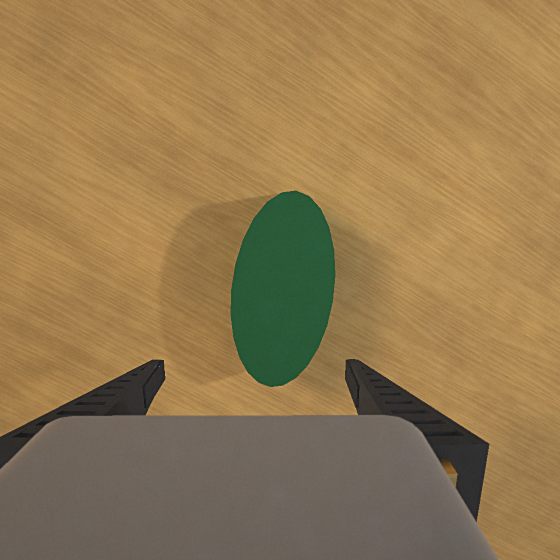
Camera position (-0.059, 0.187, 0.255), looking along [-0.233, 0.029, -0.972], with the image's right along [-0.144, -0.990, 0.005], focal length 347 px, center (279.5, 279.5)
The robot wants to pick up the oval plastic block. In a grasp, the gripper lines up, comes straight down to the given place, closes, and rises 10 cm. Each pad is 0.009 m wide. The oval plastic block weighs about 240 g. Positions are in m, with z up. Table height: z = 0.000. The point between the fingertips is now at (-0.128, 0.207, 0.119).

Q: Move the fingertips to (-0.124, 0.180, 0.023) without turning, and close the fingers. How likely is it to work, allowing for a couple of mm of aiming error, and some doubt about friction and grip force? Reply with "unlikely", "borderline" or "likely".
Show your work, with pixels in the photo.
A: Open fingertips: (245, 290) and (356, 290)
Their height above the table: 0.023 m
Way in: a finger hits the oval plastic block at (241, 290).
Answer: unlikely

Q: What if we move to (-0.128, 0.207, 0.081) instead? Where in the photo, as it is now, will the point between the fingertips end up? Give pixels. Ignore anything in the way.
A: (259, 334)

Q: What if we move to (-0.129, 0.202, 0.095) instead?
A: (268, 345)

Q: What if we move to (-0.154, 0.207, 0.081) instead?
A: (267, 377)

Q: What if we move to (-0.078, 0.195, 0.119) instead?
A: (264, 249)

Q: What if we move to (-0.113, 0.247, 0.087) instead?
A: (176, 321)

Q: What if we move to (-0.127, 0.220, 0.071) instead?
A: (236, 328)

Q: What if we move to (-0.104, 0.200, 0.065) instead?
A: (265, 281)

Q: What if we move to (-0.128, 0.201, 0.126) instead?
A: (267, 376)
